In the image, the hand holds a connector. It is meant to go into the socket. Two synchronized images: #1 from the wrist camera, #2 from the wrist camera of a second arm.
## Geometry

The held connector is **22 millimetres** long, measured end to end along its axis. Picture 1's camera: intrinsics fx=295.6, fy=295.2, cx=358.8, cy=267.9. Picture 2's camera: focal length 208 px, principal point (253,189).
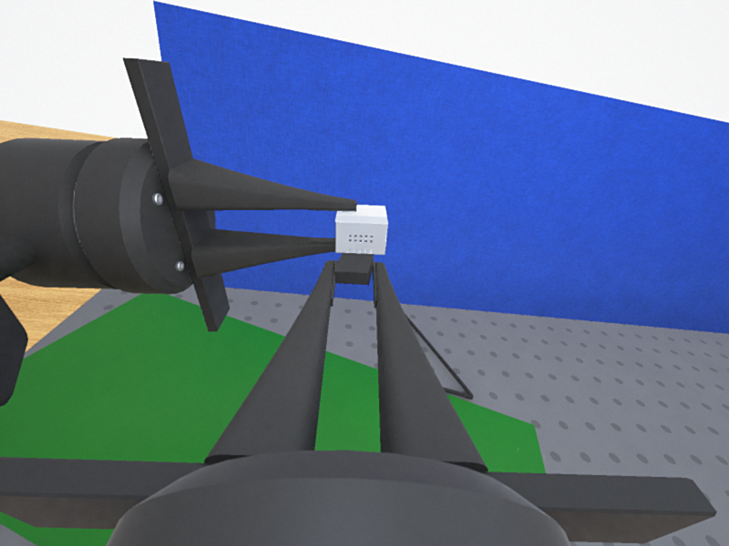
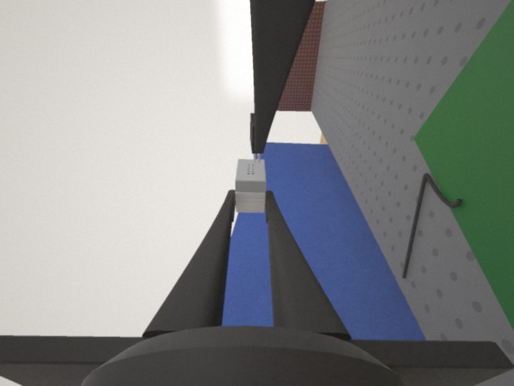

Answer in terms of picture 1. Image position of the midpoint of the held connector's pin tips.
(360,251)

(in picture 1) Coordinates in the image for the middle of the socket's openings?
(360,238)

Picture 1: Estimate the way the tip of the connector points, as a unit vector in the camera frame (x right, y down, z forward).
[0.17, -0.51, 0.84]

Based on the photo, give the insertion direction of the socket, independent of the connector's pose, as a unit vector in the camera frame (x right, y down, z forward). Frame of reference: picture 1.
[0.01, -0.53, 0.85]

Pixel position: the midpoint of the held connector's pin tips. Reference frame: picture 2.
(256,156)

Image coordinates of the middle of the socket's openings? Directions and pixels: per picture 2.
(251,169)

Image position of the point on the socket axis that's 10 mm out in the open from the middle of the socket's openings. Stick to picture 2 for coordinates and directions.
(251,153)

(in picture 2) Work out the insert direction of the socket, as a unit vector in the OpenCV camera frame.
[-0.02, 0.80, 0.60]

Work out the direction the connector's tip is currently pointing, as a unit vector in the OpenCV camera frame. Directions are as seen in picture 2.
[-0.02, 0.70, 0.72]

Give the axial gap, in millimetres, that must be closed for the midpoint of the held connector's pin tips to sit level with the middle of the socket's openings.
8.1 mm

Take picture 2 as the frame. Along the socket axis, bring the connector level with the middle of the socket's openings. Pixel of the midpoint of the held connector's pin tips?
(255,169)

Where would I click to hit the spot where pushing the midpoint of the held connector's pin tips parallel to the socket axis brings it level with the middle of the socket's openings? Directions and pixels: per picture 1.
(360,243)

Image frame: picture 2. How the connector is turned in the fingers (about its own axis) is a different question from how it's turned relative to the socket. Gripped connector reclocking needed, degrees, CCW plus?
-5°

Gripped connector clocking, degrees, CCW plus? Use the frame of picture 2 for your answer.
+5°

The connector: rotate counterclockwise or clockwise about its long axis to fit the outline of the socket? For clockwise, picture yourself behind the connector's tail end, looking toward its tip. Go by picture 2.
Clockwise

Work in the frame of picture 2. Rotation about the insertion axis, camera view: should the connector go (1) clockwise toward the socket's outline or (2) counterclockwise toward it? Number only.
1

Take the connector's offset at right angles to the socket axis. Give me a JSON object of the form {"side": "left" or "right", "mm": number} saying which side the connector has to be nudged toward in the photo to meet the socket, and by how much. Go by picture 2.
{"side": "left", "mm": 2.7}

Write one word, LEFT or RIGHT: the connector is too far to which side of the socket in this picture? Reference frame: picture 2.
RIGHT

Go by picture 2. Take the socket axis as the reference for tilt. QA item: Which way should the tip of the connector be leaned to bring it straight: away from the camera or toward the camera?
The tip should be leaned 9° toward the camera.

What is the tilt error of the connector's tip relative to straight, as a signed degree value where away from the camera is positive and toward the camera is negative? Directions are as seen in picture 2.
+9°

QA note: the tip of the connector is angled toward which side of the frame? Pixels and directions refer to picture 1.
Right
